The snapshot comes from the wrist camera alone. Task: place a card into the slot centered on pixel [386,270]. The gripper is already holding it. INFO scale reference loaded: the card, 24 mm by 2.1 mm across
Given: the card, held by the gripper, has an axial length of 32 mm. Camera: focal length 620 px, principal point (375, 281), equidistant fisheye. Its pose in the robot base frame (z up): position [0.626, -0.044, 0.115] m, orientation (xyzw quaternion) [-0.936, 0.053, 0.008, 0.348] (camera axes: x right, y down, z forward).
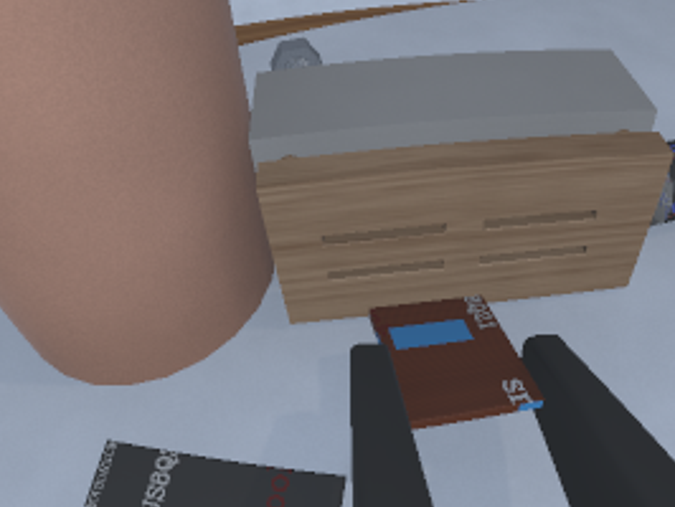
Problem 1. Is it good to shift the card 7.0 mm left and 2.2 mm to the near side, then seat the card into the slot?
No. Tilt the card's rear end 9.3 deg left and 13.7 deg to the far side, pivoting on its leading end. Turn it 6.5 deg counterclockwise, as seen from its rear end. Then make that move, and slide it straight in.
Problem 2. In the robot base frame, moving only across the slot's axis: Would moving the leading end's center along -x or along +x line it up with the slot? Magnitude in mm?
-x, 7.2 mm
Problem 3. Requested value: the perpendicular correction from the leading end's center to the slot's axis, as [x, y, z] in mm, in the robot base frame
[-7.2, 0.0, 1.5]
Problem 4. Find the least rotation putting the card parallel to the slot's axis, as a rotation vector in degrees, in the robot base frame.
[14, 0, -8]
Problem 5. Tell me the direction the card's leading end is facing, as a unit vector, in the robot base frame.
[-0.14, 0.96, -0.25]
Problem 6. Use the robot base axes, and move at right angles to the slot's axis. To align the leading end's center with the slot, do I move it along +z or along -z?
+z
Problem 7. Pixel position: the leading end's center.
(426, 305)
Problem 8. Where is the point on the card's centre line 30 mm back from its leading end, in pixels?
(475, 407)
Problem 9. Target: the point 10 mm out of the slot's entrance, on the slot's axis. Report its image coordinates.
(391, 307)
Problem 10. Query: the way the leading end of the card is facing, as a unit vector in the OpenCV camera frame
[-0.22, -0.54, 0.81]
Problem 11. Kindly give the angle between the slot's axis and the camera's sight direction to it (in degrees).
48.4 deg
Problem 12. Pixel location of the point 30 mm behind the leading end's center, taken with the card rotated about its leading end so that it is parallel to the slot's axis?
(449, 436)
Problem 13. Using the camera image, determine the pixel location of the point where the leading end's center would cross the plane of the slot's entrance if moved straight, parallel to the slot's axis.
(419, 271)
